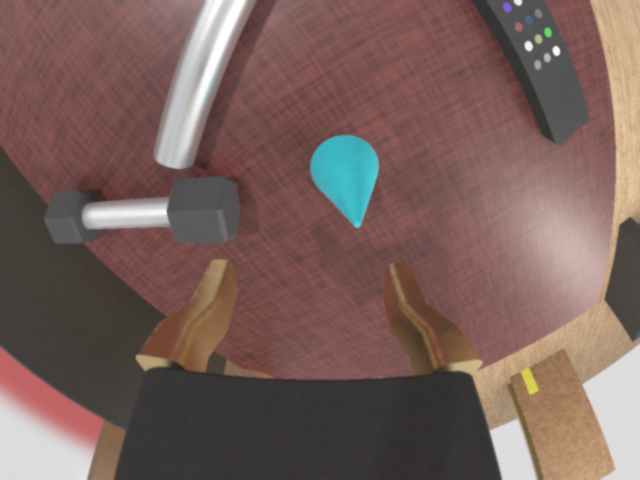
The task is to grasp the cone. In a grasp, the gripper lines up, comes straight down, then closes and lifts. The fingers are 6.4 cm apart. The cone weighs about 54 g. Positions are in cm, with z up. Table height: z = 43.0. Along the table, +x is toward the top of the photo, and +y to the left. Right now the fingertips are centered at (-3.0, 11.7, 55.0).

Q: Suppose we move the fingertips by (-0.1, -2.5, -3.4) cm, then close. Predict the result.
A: The fingers miss it, and close on air.
